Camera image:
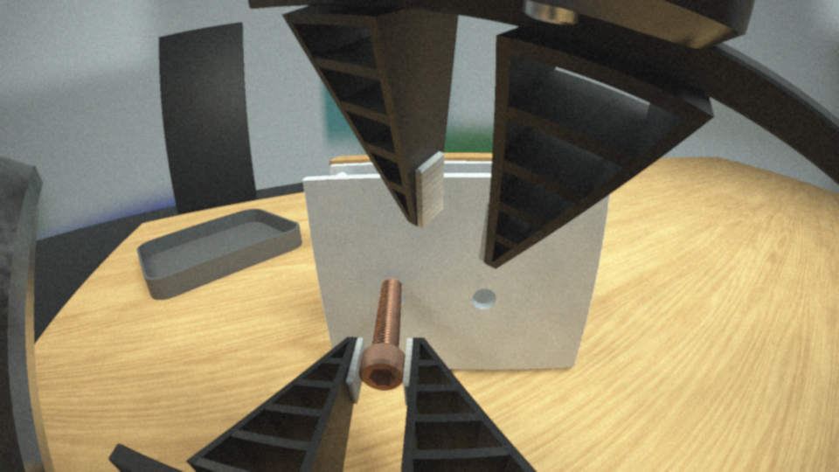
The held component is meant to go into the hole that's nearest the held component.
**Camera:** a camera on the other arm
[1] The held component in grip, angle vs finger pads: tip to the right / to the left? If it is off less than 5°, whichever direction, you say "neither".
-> neither
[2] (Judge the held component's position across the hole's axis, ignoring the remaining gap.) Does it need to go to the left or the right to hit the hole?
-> right
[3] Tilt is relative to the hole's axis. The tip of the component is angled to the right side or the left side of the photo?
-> It is angled to the left side.
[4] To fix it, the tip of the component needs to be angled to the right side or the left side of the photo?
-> It needs to be angled to the right side.
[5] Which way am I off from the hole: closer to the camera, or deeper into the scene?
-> Closer to the camera.
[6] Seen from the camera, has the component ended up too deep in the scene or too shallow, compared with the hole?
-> Too shallow
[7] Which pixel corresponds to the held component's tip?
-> (392, 286)
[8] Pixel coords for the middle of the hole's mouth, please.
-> (394, 296)
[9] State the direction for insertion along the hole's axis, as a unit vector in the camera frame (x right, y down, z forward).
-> [0.12, -0.36, 0.93]
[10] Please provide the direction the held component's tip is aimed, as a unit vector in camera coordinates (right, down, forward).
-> [-0.01, -0.40, 0.92]
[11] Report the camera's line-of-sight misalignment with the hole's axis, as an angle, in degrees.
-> 33.4°
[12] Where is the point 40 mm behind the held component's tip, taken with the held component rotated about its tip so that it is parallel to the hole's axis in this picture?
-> (364, 359)
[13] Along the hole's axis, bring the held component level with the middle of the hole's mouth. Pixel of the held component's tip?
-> (392, 284)
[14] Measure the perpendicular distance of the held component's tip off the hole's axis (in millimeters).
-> 5 mm
